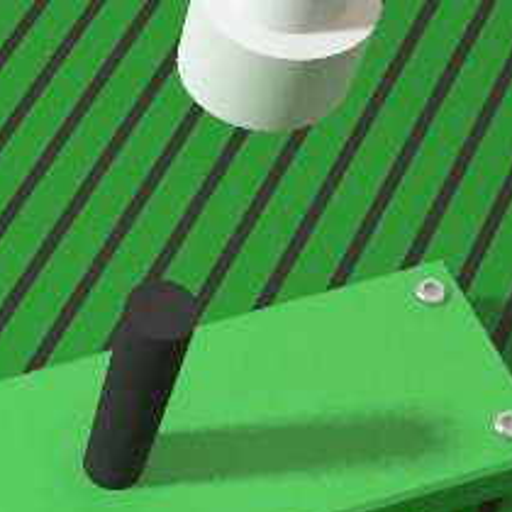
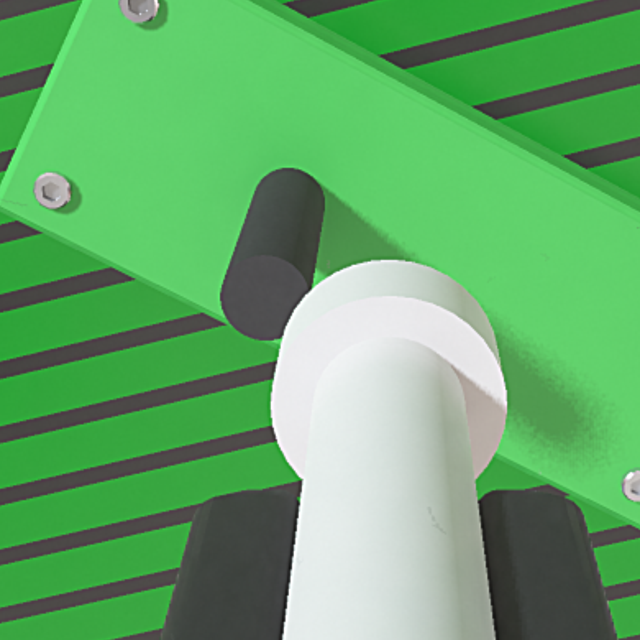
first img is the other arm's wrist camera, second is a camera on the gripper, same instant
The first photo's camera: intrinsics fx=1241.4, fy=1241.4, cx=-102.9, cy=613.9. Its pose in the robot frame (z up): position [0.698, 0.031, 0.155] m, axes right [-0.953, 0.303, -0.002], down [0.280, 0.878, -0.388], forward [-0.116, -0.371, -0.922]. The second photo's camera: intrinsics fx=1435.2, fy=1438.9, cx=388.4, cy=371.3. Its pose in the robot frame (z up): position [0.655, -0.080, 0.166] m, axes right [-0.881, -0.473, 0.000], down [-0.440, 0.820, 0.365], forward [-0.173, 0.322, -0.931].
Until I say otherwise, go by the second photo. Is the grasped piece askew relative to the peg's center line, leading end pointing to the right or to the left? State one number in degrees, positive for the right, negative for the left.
0
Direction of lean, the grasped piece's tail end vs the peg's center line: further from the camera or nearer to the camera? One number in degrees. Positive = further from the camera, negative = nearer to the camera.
0
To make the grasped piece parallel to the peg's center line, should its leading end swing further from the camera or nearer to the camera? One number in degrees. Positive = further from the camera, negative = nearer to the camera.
0
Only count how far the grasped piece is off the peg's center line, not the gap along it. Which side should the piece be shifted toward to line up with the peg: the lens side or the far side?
the far side
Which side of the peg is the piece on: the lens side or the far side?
the lens side
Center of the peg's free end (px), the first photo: (161, 309)
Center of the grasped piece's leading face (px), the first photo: (262, 67)
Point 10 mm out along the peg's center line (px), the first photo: (181, 248)
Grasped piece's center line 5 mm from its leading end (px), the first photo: (277, 23)
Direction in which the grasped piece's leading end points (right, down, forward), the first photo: [0.00, 0.39, 0.92]
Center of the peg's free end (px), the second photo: (264, 298)
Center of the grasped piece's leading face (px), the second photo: (388, 363)
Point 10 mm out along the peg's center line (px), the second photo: (255, 337)
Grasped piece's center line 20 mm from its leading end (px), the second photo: (389, 483)
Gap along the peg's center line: 23.3 mm
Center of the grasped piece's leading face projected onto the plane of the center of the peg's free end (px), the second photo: (388, 268)
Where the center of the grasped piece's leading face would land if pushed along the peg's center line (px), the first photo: (206, 235)
